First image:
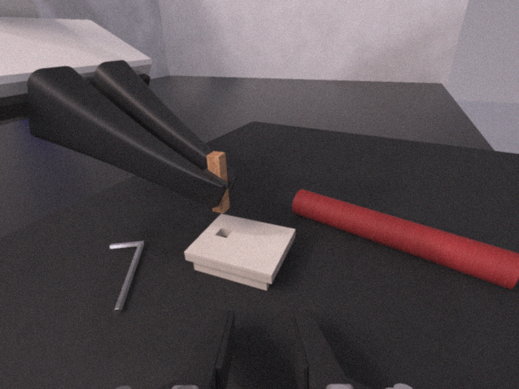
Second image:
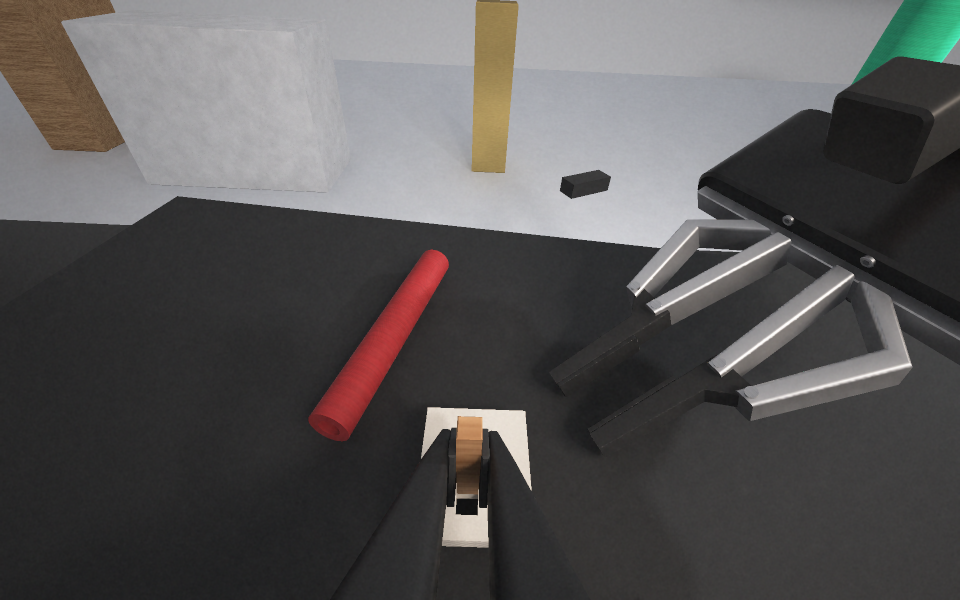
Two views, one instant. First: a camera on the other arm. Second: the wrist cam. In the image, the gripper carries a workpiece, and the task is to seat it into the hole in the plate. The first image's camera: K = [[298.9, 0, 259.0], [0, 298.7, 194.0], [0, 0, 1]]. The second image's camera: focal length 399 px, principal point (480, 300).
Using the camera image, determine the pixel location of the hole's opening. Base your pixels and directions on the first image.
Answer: (223, 232)
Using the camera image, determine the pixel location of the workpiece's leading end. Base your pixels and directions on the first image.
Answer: (221, 209)
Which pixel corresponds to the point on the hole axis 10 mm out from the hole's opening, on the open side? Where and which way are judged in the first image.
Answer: (222, 218)
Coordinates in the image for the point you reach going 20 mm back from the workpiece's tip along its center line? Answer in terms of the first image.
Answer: (218, 178)
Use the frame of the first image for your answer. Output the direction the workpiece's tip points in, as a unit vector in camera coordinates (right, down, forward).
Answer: [0.02, 0.88, 0.47]
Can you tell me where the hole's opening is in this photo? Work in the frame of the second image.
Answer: (467, 503)
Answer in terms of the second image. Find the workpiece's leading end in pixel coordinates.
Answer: (467, 483)
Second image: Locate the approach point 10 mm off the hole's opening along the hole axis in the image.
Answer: (467, 490)
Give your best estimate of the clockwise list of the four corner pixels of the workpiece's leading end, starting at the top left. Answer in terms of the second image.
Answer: (457, 472), (478, 473), (478, 494), (456, 494)
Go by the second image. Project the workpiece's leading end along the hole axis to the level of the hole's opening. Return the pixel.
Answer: (466, 503)
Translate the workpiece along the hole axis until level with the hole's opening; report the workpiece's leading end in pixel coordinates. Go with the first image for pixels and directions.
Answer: (223, 232)
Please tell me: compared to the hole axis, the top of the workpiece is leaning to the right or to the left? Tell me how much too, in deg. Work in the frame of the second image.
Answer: 0 degrees
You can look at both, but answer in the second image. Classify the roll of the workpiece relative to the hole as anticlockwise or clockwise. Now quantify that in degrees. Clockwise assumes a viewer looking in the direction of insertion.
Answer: 0 degrees
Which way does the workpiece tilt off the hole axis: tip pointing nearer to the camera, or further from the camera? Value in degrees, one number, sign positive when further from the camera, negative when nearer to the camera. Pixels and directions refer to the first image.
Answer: 0
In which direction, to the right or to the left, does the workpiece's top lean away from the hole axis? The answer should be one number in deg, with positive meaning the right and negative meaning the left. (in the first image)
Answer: 0
